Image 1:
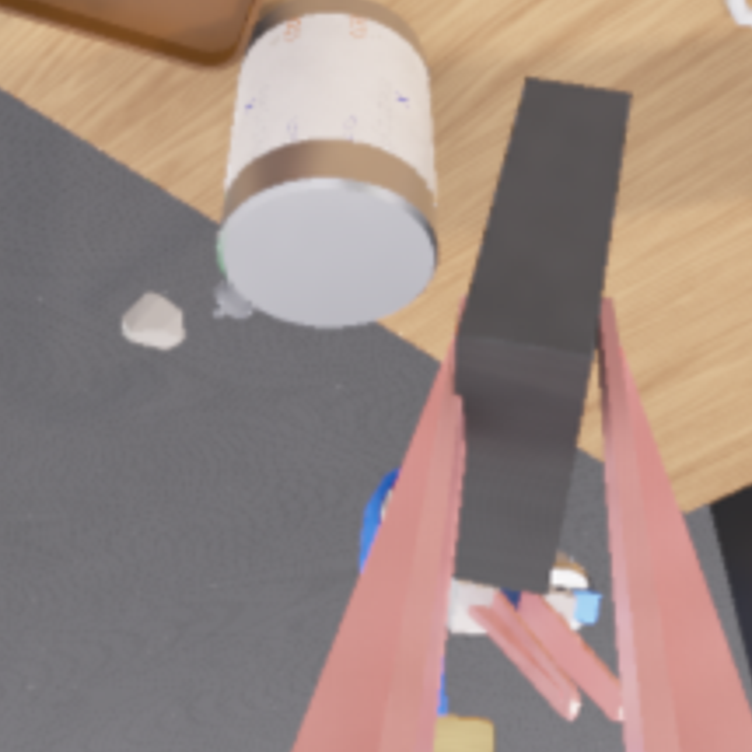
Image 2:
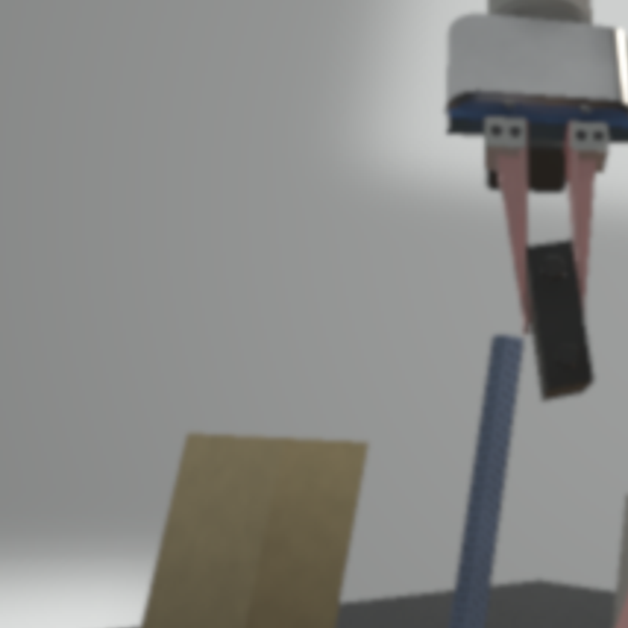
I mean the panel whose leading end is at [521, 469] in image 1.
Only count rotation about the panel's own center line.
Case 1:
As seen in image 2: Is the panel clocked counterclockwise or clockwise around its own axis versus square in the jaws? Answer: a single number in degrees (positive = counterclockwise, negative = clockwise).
8.1
